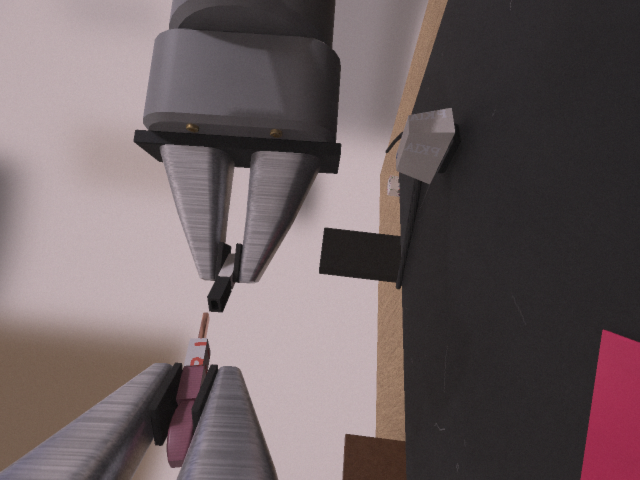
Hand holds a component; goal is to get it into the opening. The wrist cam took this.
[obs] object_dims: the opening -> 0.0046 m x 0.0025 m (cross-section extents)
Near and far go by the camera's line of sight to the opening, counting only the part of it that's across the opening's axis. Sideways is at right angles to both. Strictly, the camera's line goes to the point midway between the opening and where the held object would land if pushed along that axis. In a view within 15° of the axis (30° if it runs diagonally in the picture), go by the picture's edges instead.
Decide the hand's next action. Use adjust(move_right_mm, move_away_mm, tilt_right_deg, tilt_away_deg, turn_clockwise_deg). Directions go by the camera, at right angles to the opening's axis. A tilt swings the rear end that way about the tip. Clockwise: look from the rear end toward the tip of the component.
adjust(1.1, 2.2, -11, -2, 0)
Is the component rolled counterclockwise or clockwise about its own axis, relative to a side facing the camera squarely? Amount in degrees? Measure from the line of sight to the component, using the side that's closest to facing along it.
Hard to tell from this view: somewhere between 7° clockwise and 23° counterclockwise. A closer look or another angle would help.
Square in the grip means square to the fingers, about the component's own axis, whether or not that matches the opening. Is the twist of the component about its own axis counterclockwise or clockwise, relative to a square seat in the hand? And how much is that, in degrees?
Unclear from this view: somewhere between 13° clockwise and 17° counterclockwise. A closer look or another angle would help.
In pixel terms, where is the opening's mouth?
[214, 305]
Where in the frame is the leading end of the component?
[206, 316]
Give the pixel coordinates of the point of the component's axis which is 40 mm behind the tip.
[182, 438]
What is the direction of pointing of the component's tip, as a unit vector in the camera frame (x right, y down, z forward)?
[-0.11, -0.60, 0.79]
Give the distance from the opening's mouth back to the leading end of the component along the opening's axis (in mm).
8.3 mm
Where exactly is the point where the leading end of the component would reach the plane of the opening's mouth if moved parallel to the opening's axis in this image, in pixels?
[213, 300]
